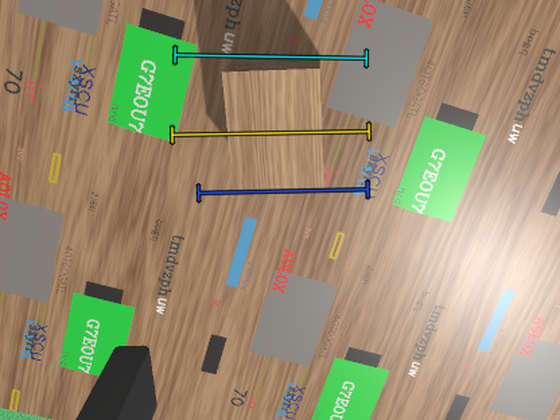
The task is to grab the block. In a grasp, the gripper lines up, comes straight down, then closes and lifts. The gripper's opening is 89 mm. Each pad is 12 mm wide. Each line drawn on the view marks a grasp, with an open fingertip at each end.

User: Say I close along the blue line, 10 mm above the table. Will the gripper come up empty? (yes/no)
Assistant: yes
